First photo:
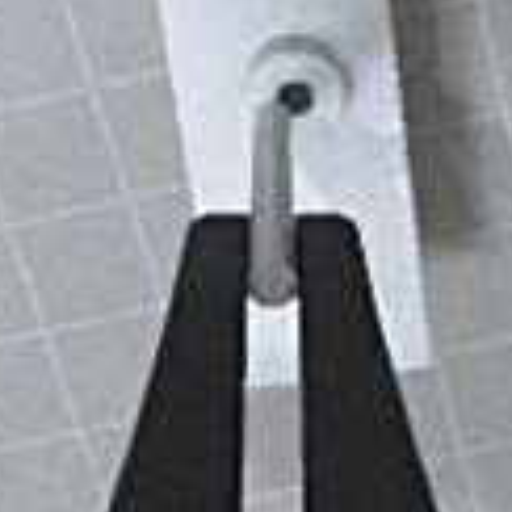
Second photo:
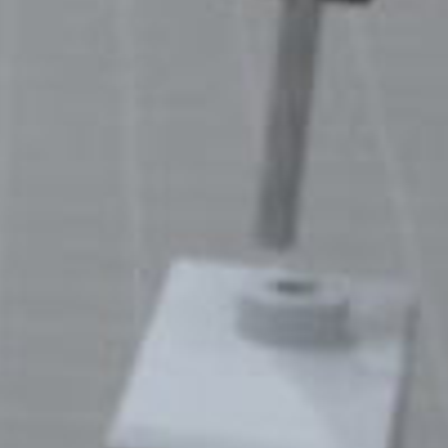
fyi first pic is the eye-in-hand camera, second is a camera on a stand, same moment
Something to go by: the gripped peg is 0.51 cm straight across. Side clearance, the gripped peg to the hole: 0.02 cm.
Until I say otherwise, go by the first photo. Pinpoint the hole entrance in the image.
(295, 98)

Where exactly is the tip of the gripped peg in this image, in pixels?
(272, 115)

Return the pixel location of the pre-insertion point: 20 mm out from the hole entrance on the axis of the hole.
(298, 176)

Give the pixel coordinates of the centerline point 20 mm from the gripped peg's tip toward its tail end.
(272, 179)

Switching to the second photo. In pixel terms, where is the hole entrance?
(295, 287)

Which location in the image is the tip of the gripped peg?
(272, 249)

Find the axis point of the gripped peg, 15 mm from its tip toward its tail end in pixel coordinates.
(287, 128)

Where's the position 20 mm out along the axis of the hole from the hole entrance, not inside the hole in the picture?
(310, 129)

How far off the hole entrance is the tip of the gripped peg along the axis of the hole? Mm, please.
4 mm

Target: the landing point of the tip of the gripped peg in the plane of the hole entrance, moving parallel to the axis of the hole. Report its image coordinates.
(269, 284)

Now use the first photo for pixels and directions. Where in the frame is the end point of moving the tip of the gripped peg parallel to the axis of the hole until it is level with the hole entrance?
(272, 99)

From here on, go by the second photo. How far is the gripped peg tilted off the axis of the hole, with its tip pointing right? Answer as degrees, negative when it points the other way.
-1

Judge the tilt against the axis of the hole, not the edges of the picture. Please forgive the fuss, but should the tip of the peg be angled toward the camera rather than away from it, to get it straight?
No

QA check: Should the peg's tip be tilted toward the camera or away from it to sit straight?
The tip should be tilted 7° away from the camera.
